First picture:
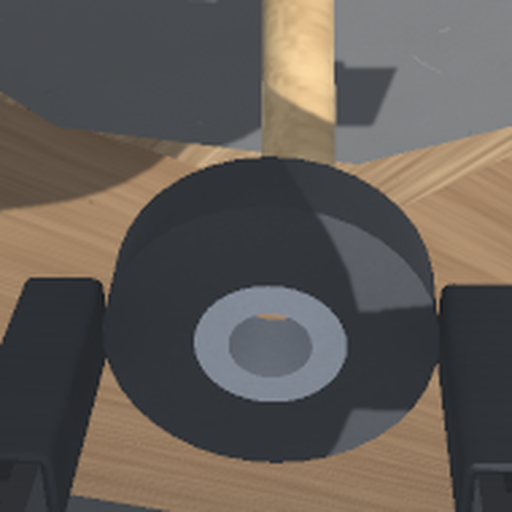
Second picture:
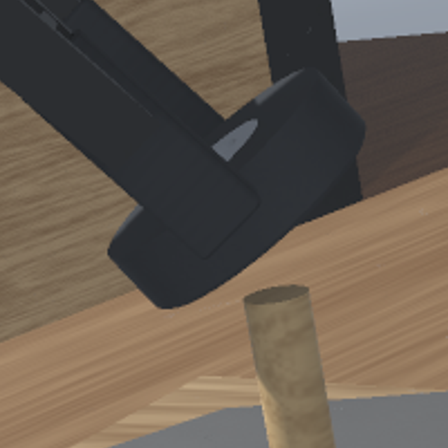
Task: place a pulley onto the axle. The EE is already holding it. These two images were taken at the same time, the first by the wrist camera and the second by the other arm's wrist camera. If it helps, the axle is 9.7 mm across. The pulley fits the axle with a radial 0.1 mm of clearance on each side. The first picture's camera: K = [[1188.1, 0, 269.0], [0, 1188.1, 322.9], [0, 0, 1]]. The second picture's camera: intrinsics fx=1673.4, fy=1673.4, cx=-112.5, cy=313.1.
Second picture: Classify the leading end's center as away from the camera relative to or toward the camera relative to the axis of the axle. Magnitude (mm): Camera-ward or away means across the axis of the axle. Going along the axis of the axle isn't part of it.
Toward, 3 mm

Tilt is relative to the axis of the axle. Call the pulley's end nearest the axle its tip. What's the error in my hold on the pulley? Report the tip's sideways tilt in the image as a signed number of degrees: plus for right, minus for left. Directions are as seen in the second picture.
31°

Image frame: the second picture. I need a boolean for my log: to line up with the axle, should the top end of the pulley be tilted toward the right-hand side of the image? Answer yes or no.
yes
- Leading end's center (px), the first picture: (274, 289)
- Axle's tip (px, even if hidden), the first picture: (298, 198)
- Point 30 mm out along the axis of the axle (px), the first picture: (299, 424)
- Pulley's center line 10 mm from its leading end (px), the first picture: (270, 341)
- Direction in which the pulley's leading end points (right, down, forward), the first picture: [0.04, -0.64, 0.77]
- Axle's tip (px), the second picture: (275, 294)
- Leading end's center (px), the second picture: (260, 217)
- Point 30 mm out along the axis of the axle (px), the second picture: (241, 97)
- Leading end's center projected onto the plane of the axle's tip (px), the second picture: (274, 300)
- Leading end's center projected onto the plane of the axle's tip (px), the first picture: (274, 197)

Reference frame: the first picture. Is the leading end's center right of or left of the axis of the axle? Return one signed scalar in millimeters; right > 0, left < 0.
-3

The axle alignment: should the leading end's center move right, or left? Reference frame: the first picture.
Right
